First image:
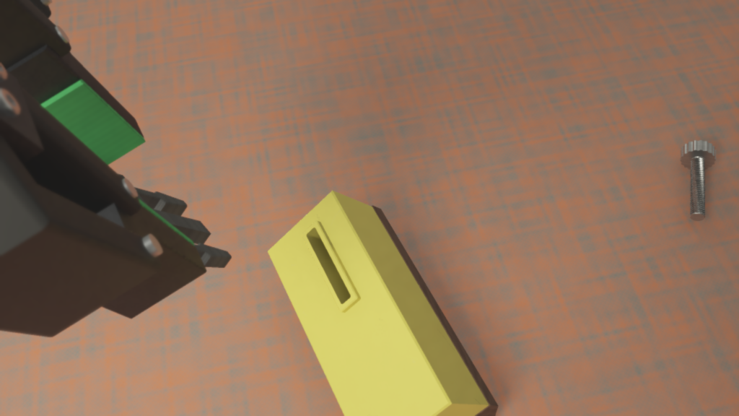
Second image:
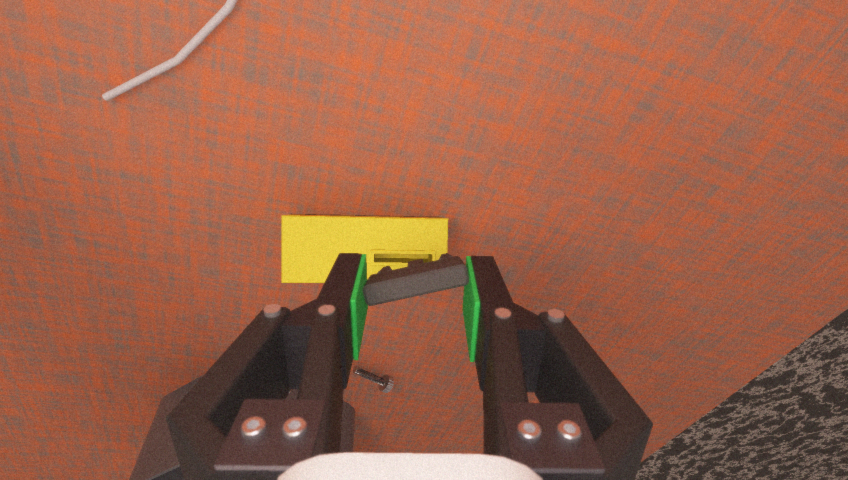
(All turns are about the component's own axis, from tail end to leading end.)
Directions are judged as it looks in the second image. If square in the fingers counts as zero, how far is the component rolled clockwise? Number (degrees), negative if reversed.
-14
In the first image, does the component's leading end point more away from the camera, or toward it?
away
